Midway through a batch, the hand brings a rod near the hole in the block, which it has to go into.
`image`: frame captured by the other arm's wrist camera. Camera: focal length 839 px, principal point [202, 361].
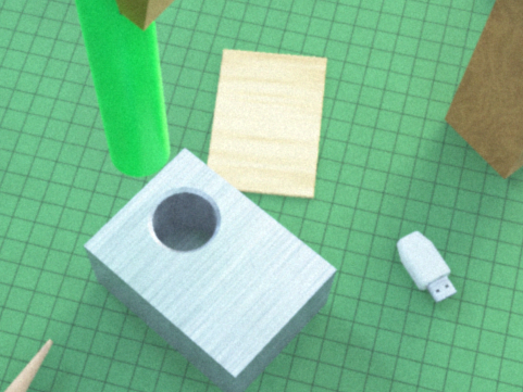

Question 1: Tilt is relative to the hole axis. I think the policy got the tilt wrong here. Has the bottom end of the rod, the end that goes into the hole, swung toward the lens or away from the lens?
toward

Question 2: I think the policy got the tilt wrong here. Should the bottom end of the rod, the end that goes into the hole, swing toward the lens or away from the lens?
away

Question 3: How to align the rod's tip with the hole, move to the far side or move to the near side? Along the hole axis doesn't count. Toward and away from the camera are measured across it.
near side

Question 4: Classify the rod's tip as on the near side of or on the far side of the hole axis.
far side

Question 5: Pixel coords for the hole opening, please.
[184, 219]

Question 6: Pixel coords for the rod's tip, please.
[140, 155]

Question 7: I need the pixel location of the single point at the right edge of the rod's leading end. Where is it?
[163, 152]

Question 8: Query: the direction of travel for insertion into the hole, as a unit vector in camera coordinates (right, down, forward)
[0.03, 0.29, 0.96]

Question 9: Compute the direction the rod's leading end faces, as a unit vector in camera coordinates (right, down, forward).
[0.04, 0.38, 0.92]

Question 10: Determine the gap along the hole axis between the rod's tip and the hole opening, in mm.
28.4 mm

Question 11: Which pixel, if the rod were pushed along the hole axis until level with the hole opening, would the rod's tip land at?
[149, 202]

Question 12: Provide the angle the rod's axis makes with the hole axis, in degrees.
5.2 degrees
